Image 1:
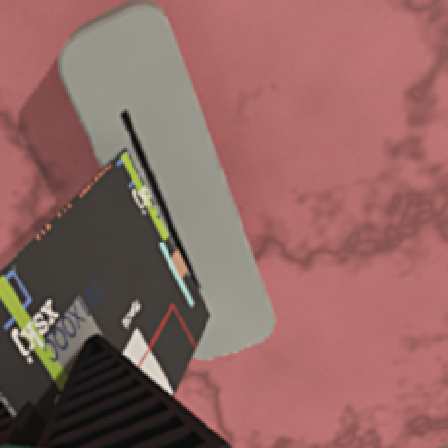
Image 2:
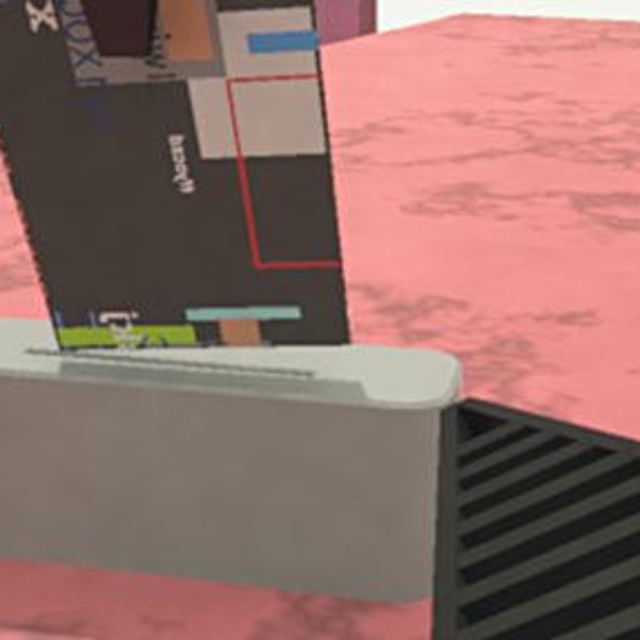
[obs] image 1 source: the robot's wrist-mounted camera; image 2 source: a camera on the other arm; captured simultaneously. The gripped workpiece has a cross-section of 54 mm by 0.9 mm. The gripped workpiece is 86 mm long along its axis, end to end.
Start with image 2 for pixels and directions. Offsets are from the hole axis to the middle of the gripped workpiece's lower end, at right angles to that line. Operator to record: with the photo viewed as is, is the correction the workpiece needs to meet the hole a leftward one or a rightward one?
Leftward
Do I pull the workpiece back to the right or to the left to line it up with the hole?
left
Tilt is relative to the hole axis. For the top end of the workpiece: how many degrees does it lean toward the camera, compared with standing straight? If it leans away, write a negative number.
+18°
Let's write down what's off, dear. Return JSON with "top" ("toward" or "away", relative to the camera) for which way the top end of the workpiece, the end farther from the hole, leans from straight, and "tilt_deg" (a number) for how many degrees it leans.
{"top": "toward", "tilt_deg": 18}
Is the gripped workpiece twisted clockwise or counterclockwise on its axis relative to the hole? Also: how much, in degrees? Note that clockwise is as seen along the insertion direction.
Counterclockwise, 5°
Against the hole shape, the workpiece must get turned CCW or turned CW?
CW
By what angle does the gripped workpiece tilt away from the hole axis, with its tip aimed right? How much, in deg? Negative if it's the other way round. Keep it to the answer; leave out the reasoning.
8
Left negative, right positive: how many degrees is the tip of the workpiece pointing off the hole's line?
8°
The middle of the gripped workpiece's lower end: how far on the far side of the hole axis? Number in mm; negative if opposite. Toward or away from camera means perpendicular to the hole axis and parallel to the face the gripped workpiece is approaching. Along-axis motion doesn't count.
-3.1
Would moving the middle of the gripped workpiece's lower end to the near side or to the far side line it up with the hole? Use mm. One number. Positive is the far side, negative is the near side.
3.1
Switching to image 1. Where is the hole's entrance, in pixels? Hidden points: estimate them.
[162, 207]
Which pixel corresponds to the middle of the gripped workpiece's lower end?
[169, 236]
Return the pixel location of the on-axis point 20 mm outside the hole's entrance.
[164, 233]
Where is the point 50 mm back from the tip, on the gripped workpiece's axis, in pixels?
[105, 334]
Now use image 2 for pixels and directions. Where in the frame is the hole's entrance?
[166, 361]
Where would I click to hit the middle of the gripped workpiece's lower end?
[203, 347]
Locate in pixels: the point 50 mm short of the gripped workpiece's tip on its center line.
[150, 89]
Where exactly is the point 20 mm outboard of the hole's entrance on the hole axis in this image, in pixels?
[162, 254]
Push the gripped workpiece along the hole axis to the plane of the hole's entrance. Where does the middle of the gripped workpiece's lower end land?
[203, 366]
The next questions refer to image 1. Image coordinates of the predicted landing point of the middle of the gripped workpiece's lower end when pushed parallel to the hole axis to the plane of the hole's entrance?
[169, 231]
